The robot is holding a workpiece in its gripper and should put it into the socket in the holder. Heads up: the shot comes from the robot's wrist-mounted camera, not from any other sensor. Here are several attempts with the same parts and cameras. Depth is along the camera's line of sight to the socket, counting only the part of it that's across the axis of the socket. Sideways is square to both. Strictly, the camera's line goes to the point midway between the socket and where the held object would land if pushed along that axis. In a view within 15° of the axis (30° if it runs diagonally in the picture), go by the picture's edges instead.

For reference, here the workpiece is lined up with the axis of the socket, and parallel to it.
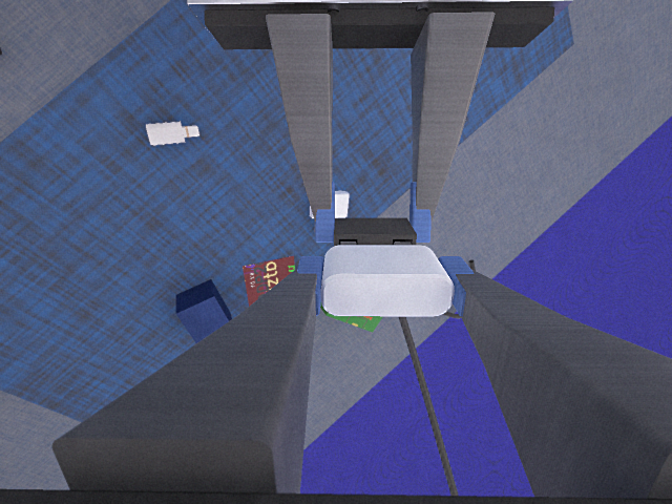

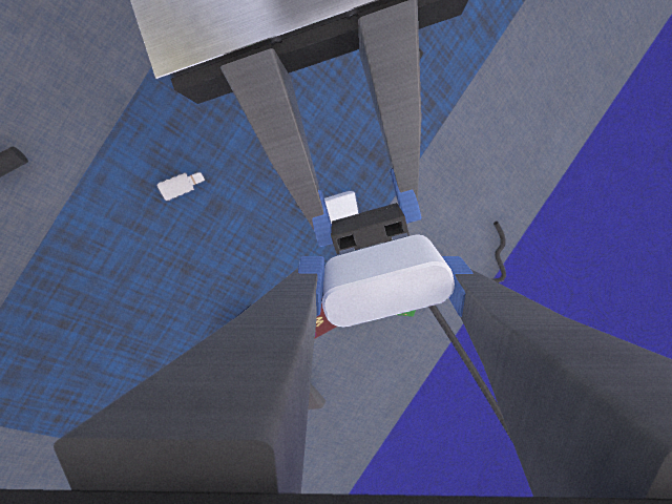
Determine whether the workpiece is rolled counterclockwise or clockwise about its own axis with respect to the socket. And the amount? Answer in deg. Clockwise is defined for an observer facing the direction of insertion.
0 deg
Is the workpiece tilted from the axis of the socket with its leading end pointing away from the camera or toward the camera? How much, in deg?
0 deg

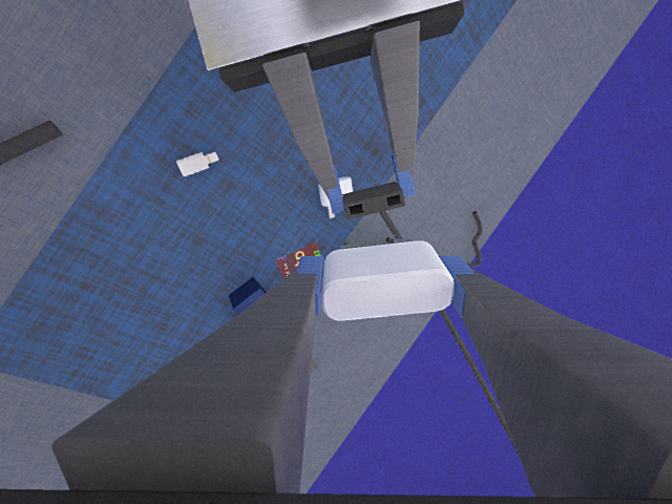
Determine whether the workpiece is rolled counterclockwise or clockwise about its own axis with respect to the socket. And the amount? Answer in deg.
clockwise, 6 deg
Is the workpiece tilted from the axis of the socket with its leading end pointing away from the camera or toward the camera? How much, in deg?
away, 2 deg

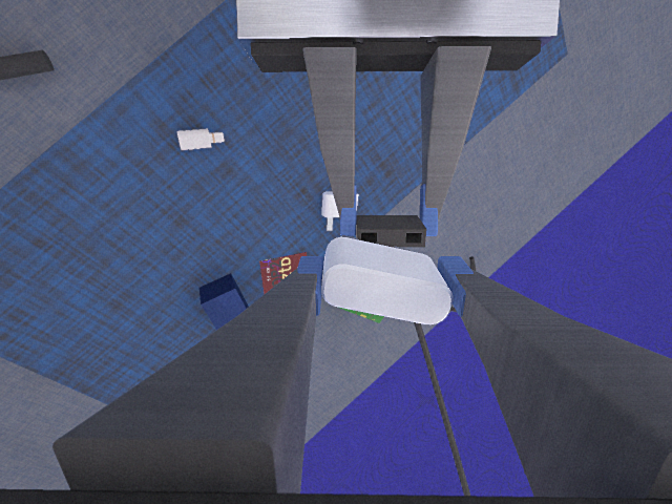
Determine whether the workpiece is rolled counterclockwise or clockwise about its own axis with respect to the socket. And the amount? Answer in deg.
clockwise, 13 deg
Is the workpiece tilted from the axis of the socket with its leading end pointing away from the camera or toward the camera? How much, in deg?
0 deg

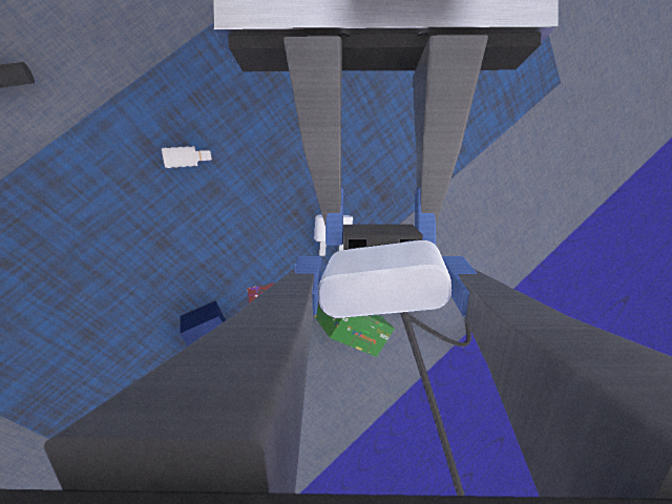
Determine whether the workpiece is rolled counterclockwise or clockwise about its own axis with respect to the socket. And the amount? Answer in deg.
counterclockwise, 10 deg
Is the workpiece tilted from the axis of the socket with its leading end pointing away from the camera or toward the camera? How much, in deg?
0 deg

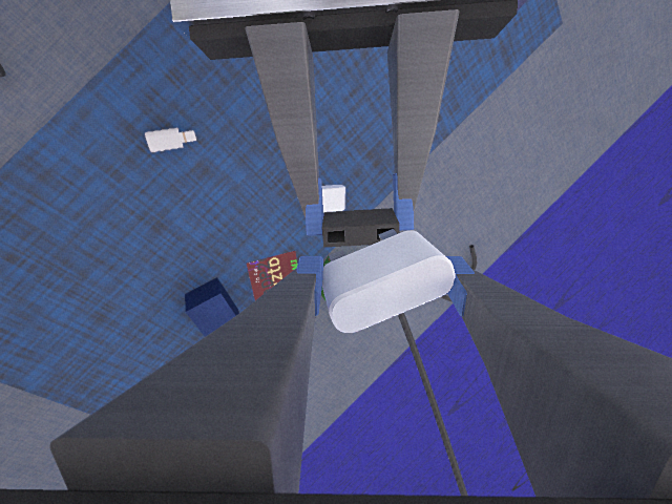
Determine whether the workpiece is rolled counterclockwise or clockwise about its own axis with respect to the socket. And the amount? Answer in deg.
counterclockwise, 17 deg

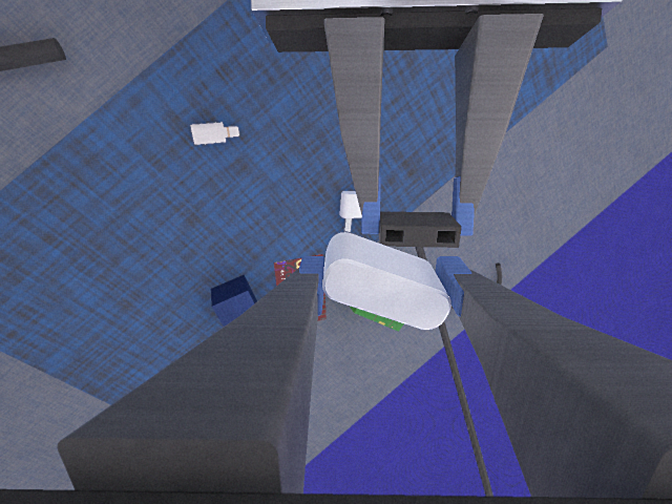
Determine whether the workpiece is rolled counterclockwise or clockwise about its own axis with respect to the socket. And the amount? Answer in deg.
clockwise, 20 deg
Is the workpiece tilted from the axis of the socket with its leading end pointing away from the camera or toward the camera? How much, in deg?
toward, 2 deg

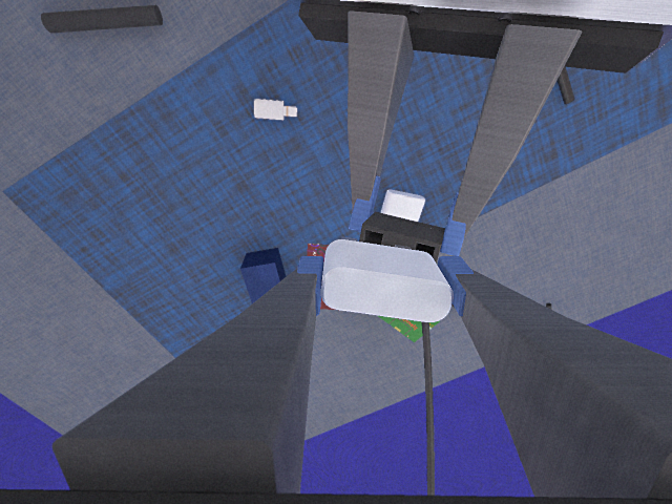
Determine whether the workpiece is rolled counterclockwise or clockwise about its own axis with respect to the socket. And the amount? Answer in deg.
0 deg
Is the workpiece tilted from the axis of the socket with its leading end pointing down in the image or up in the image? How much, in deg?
up, 1 deg
